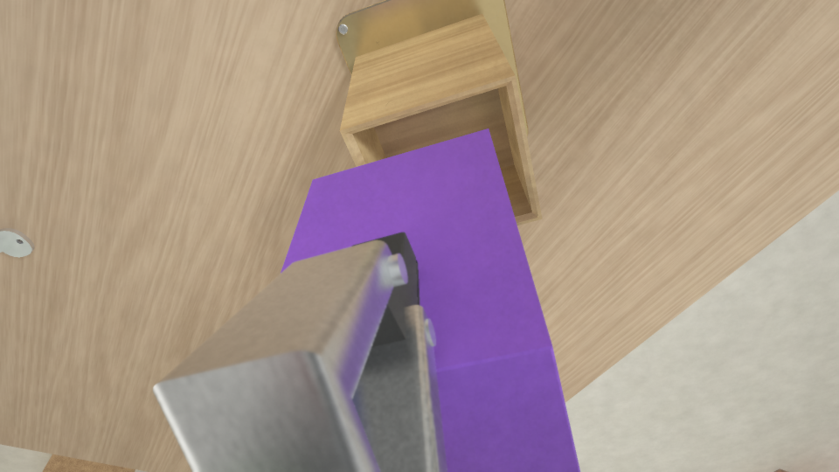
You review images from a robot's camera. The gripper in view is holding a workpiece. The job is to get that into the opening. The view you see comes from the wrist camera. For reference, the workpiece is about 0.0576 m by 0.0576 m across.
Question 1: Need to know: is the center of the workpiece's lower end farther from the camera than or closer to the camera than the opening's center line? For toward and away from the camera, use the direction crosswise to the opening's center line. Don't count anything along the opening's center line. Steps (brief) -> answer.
Leading end at [424, 225], opening at [448, 178]
Gap along the axis ≈ 35.1 mm
Pushed straight in, it lands at [421, 172]
Its miss has a component of 9.0 px closer to the camera
Scale that way ≈ 2.11 px/mm
Offset = 9.0 / 2.11 = 4.3 mm
So: Closer
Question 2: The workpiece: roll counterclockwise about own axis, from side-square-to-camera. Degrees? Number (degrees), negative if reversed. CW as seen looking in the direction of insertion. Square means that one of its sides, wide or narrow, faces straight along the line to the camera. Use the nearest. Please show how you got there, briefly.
Across its leading end, its midline runs from [347, 245] to [507, 204]
Square to the camera, that would run from [341, 228] to [508, 223]
So it's rolled about 16° counterclockwise
So: 16
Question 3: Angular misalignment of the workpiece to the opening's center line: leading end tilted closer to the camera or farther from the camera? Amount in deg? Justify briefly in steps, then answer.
If it were straight, the workpiece would be seen about 38° from end-on
It's seen about 36° from end-on
Its tail end leans 38 - 36 = 2° closer to the camera, so its leading end points farther from the camera
So: Farther, 2 degrees
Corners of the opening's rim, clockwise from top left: [352, 136], [507, 87], [533, 215], [402, 249]
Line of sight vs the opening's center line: 32 degrees
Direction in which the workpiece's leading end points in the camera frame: [0.00, -0.60, 0.80]
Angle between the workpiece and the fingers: 2 degrees
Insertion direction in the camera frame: [-0.03, -0.62, 0.78]
